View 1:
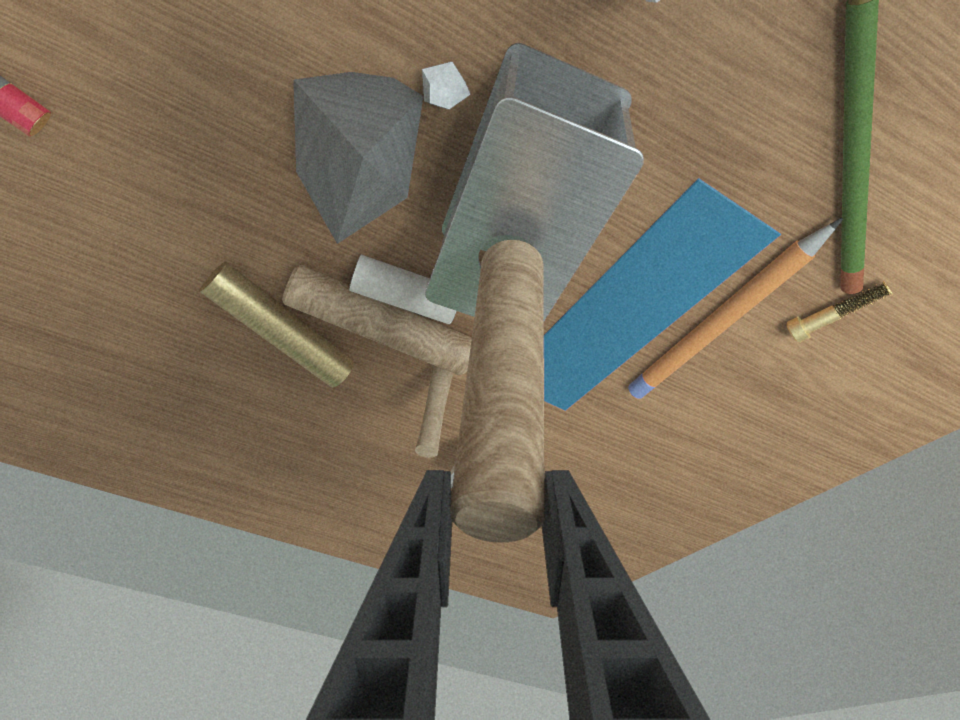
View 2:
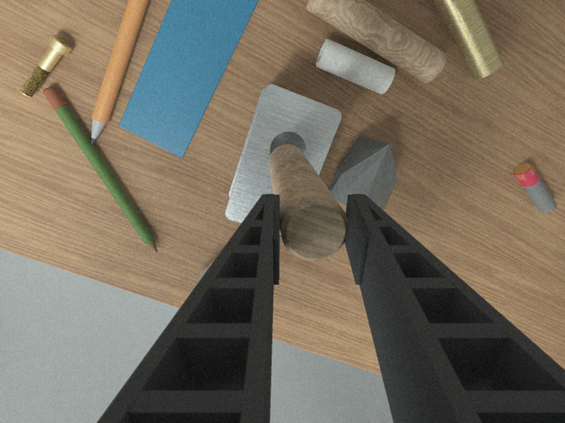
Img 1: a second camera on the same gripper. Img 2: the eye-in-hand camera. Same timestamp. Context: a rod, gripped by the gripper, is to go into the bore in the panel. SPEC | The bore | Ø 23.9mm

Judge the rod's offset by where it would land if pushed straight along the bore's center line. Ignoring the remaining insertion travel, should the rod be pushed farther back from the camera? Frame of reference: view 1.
Yes.

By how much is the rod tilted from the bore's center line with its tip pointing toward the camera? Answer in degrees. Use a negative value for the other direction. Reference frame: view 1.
-2

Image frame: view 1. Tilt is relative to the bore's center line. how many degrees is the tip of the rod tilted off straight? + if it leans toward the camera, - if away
-2°

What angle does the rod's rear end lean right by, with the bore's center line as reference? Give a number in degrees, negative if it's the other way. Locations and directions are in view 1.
1

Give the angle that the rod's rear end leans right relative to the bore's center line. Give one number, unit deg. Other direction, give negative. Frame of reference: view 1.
1

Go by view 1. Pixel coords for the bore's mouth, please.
(508, 260)

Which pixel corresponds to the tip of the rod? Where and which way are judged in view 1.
(512, 263)

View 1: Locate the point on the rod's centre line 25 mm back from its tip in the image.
(509, 306)

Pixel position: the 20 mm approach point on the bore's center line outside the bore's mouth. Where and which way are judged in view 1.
(504, 293)

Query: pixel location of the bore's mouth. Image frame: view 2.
(288, 150)

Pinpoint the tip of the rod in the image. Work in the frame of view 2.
(286, 162)

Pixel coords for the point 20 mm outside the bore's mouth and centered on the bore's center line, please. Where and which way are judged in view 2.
(292, 155)

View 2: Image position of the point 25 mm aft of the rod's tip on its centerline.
(290, 171)

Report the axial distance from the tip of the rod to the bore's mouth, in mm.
10

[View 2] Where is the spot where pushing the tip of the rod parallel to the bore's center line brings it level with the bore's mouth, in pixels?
(285, 159)

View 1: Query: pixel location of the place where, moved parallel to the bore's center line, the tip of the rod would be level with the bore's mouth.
(513, 248)

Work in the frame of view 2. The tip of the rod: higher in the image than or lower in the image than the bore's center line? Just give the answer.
lower

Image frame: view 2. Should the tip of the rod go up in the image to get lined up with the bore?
yes
